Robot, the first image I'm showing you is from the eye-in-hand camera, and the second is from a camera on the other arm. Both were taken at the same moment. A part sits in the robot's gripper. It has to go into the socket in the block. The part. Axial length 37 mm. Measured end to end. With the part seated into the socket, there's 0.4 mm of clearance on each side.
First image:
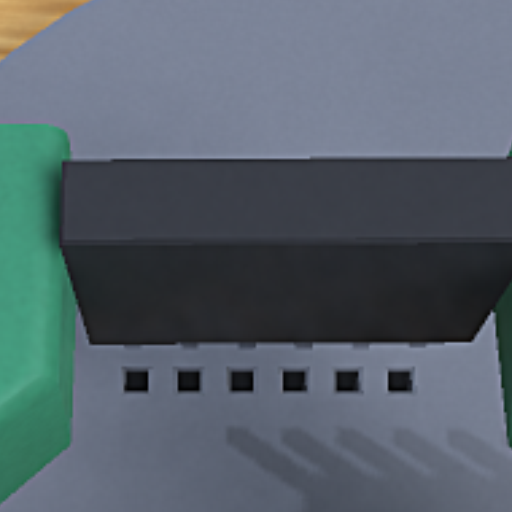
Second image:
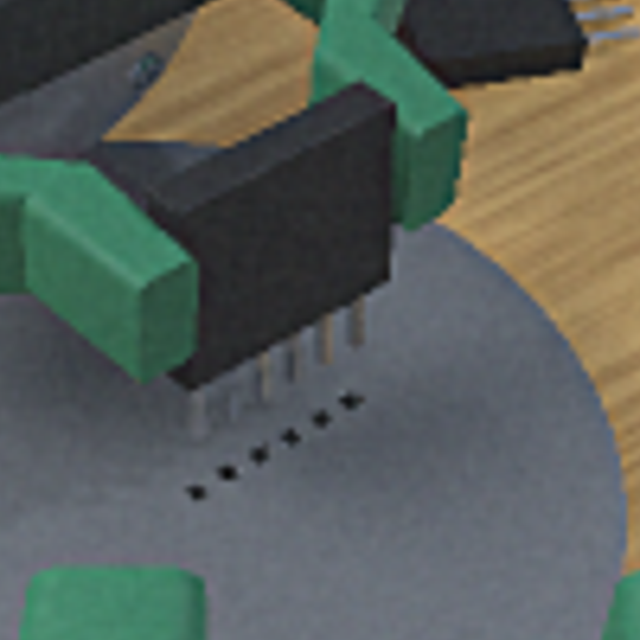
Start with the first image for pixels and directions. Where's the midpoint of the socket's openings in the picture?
(268, 379)

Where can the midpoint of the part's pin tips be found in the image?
(274, 340)

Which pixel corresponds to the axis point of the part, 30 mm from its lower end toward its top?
(291, 231)

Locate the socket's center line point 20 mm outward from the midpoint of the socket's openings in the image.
(279, 294)

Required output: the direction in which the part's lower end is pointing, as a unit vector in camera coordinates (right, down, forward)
[0.02, 0.34, 0.94]

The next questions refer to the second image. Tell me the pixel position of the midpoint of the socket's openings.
(275, 444)

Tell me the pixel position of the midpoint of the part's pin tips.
(278, 388)

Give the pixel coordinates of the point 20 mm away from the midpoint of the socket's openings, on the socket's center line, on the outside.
(284, 337)

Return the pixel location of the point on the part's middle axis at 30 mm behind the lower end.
(273, 192)

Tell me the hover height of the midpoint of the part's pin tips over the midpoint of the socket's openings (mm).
10.6 mm

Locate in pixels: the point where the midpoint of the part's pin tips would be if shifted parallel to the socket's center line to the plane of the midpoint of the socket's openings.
(274, 443)

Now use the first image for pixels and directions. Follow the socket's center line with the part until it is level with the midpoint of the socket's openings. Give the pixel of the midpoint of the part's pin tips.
(269, 382)

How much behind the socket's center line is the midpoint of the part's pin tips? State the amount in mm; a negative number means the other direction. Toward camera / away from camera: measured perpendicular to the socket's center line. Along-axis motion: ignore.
-0.3

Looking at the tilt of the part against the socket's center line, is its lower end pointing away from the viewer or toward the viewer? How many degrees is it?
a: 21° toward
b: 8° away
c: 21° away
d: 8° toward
b

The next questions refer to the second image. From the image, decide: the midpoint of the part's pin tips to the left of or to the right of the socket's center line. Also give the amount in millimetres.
Left, 0.2 mm

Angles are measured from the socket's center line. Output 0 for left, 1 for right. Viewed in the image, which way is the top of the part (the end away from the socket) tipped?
0
